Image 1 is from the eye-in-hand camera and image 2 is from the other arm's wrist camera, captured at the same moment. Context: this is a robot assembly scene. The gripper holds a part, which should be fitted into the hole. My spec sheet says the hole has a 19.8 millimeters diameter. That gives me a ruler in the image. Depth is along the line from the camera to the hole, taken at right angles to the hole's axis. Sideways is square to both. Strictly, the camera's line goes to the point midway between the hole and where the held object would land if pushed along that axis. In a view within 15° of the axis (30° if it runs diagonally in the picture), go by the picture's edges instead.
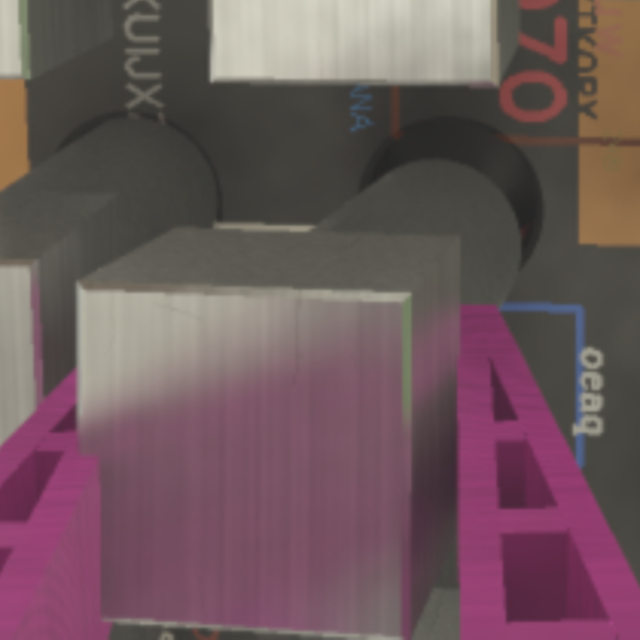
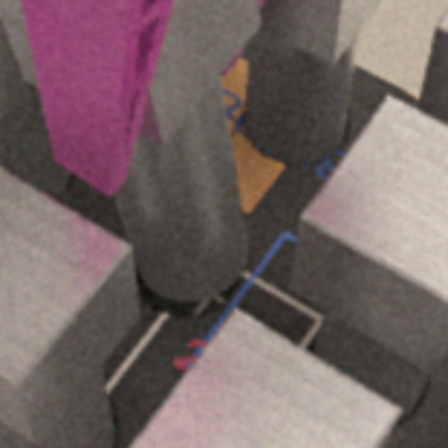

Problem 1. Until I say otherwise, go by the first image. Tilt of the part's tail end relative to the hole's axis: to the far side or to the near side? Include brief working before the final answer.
If it were straight, the part would be seen about 20° from end-on
It's seen about 16° from end-on
Its tail end leans 20 - 16 = 4° to the near side, so its leading end points to the far side
Answer: near side

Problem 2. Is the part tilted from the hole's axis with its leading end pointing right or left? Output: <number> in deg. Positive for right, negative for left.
5

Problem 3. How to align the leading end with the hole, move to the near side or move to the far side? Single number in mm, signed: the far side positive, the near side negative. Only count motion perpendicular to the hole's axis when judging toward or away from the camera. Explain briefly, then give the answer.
The first image: leading end at (435,245), hole at (450,208)
The second image: leading end at (192,251), hole at (184,262)
Let g be the gap along the axis, d the offset away from the first image's camera, and s the offset to the right in the first image
s ≈ 0.3 mm
In the first image it looks 4.4 mm out along the axis: 0.31 g + 0.95 d = 4.4
In the second image it looks 1.9 mm out along the axis: 0.49 g - 0.76 d + 0.42 s = 1.9
Solving: g = 7.2 mm, d = 2.3 mm
Answer: -2.3
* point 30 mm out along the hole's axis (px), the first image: (407,298)
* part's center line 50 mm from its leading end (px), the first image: (317,375)
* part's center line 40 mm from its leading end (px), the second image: (155,102)
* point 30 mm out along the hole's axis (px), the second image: (181,166)
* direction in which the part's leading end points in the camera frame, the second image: [0.21, 0.52, 0.83]
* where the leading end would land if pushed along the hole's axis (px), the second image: (192,271)
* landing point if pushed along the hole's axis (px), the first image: (444,226)
